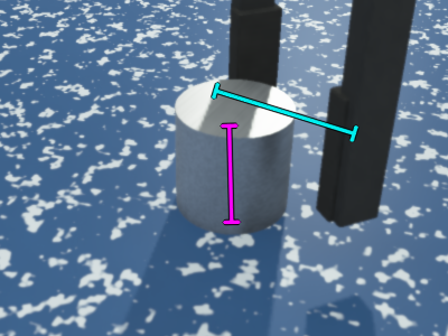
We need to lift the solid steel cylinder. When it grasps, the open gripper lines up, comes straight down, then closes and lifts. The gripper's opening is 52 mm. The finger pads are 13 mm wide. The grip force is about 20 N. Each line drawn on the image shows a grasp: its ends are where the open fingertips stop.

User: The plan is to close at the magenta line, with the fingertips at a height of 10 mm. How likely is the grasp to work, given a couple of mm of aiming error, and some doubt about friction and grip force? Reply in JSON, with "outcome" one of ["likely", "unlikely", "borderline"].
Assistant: {"outcome": "likely"}
